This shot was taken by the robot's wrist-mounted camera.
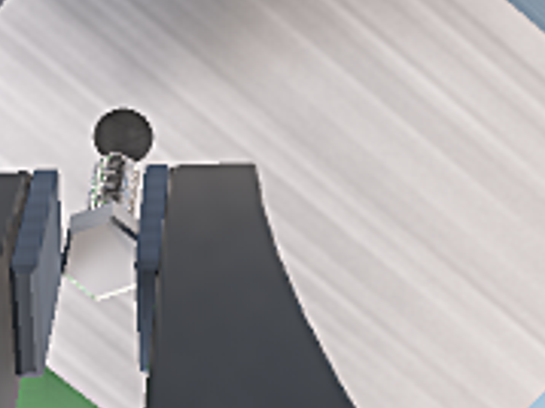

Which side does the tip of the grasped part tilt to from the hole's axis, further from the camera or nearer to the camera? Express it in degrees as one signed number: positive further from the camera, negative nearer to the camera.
0.4
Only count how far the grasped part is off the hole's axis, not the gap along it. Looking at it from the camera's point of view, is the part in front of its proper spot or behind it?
front
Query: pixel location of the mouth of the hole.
(123, 137)
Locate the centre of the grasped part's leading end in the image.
(115, 174)
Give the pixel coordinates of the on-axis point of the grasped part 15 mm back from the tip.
(106, 240)
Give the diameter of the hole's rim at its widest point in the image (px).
60 px
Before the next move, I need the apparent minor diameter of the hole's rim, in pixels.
56 px
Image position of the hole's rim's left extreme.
(93, 132)
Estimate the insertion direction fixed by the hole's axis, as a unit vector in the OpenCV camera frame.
[-0.03, -0.24, 0.97]
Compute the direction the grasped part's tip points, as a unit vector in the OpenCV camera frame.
[-0.04, -0.23, 0.97]
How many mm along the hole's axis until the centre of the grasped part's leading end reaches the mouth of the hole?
12 mm
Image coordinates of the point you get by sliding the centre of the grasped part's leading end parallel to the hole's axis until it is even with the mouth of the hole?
(122, 129)
